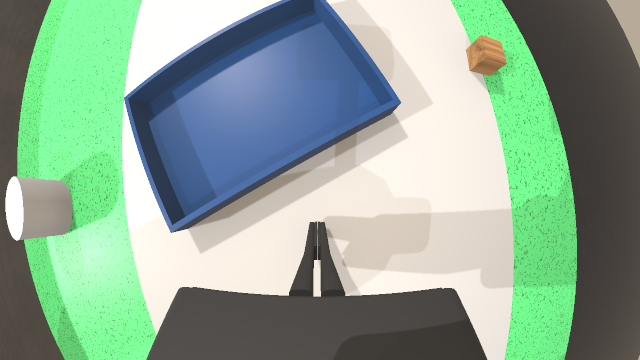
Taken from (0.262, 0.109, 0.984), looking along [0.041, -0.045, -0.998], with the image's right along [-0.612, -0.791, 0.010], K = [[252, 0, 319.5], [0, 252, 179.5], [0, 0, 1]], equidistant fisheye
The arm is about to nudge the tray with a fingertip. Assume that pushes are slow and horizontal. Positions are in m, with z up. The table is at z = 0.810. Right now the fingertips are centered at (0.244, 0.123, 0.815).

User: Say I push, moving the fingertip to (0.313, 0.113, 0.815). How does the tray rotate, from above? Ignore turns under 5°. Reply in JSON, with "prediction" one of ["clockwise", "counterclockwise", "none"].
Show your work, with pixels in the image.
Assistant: The push goes from (317, 228) to (267, 141).
In the image, it goes mostly up.
The center of mass is at (247, 101).
The push's line passes through the center of mass.
Pushing up, through the center of mass, slides it with almost no turn.
Answer: {"prediction": "none"}

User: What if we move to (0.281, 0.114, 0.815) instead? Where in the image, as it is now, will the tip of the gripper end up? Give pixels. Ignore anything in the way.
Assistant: (294, 178)

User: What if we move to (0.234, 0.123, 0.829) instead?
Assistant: (327, 244)
